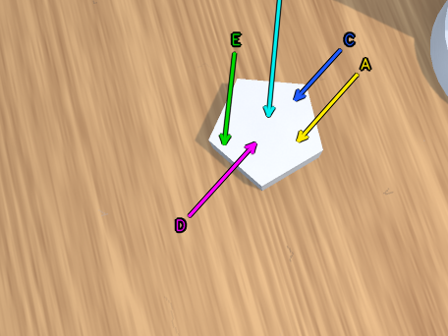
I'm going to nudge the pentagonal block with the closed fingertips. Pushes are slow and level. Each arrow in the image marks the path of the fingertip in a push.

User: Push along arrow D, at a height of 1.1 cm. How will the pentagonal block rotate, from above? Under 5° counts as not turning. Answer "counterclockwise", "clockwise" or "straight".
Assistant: straight
